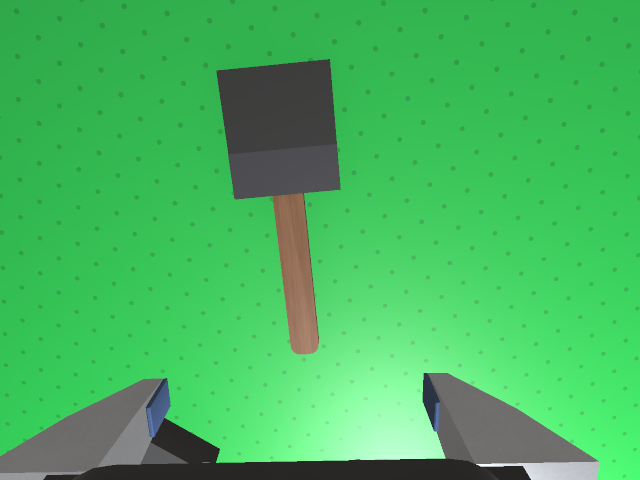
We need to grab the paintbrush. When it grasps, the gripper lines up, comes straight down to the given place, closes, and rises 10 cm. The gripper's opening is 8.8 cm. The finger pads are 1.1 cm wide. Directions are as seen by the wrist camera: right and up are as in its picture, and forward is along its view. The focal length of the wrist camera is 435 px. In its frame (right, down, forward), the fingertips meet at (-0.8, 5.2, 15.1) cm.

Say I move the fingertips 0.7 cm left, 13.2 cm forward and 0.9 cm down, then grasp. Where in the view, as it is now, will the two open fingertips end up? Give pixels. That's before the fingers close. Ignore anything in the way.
(229, 334) and (364, 332)

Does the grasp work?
Yes
